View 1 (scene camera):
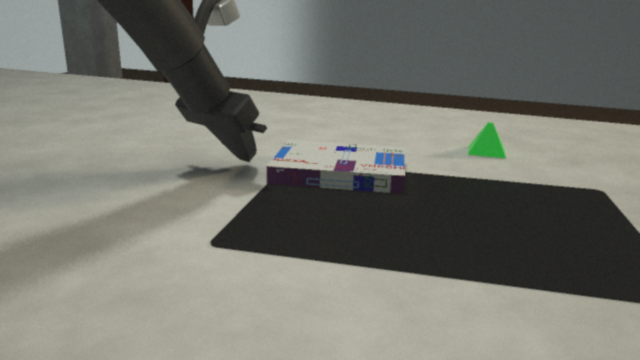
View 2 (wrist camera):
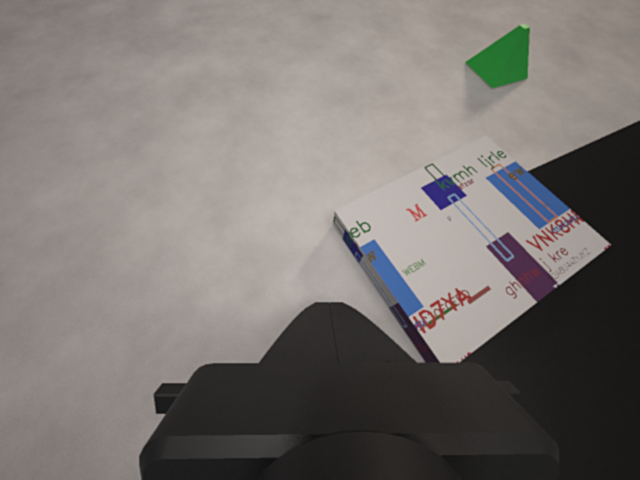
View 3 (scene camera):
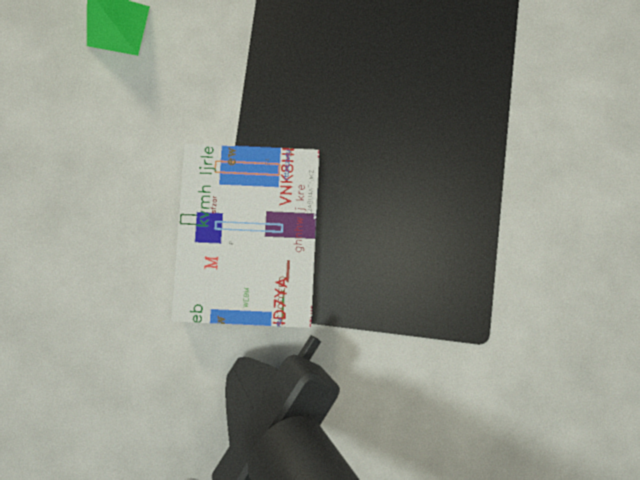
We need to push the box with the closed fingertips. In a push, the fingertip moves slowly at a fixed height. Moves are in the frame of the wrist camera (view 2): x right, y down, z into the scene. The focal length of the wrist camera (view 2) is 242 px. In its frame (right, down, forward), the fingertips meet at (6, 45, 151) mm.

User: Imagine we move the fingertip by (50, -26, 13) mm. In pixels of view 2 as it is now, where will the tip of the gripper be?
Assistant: (401, 268)

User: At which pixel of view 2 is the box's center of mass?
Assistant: (462, 233)

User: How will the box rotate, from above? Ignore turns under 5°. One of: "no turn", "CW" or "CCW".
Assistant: no turn

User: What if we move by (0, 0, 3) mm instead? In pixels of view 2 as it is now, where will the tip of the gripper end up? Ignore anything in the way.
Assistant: (328, 310)
